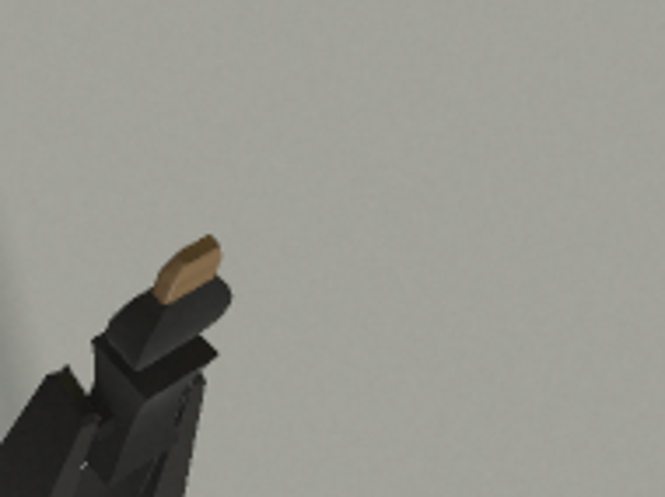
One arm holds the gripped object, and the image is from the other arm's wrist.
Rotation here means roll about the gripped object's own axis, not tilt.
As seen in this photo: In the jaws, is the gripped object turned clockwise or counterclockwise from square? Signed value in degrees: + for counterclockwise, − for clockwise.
11
